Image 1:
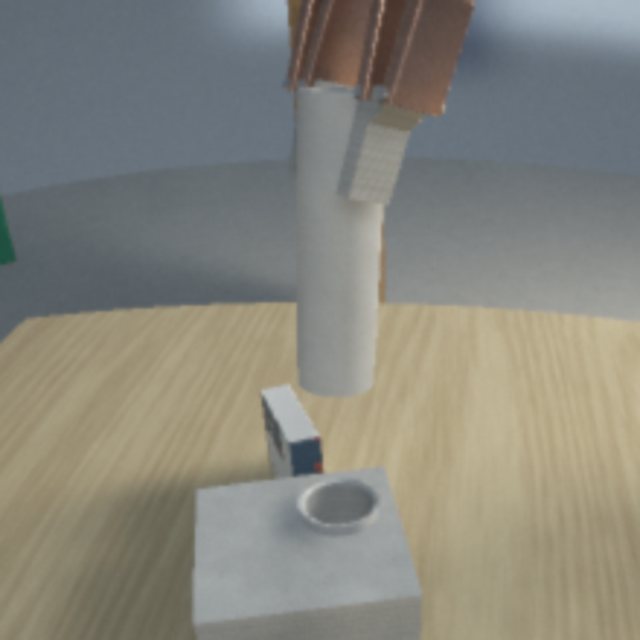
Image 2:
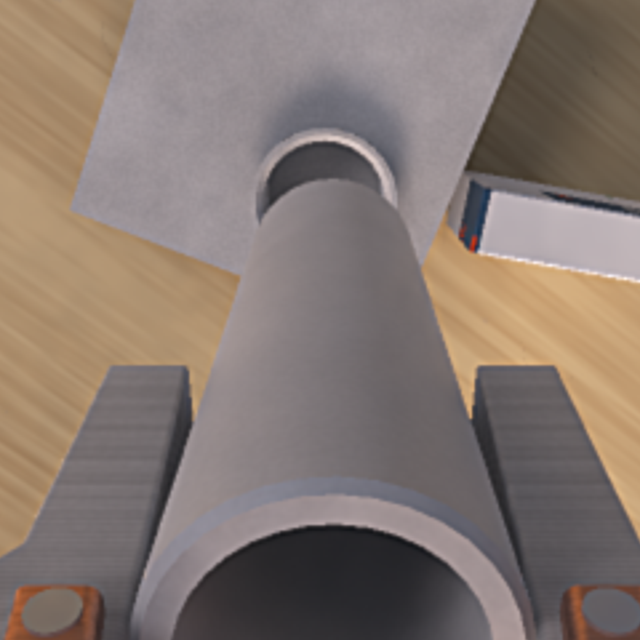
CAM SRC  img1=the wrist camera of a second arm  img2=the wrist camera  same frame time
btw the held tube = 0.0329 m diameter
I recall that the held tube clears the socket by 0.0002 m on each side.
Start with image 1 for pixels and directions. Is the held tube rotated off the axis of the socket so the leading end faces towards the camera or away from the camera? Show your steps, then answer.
If it were straight, the held tube would be seen about 62° from end-on
It's seen about 64° from end-on
Its back end leans 64 - 62 = 2° away from the camera, so its leading end points towards the camera
Answer: Towards

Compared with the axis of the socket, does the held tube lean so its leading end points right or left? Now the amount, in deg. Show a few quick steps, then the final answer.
Leading end at x=335, y=380
50 mm back along its center line: x=338, y=271
If it were straight, that would be at x=329, y=272
The difference has a component of 9.0 px right
At about 2.52 px/mm, that's 9.0 / 2.52 = 3.6 mm
Its back end leans asin(3.6 / 50) = 4° that way, so its leading end points left
Answer: 4° left

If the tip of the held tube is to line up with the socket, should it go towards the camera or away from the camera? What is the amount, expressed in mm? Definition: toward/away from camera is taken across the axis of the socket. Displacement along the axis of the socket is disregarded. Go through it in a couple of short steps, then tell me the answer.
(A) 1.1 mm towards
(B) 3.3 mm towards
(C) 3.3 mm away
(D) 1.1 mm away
Leading end at x=335, y=380, socket at x=338, y=500
Gap along the axis ≈ 63.7 mm
Pushed straight in, it lands at x=342, y=495
Its miss has a component of 4.2 px away from the camera
Scale that way ≈ 1.26 px/mm
Offset = 4.2 / 1.26 = 3.3 mm
Answer: B
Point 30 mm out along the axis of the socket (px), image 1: x=335, y=448
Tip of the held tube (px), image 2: x=332, y=259
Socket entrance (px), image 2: x=323, y=204
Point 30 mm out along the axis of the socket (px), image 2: x=323, y=220
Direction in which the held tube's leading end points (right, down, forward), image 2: [0.00, -0.36, 0.93]
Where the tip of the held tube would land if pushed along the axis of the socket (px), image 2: x=331, y=216

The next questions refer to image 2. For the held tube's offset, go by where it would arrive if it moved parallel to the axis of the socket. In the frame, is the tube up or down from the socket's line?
It's down from the line in the frame.

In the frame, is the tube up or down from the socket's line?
It's down from the line in the frame.
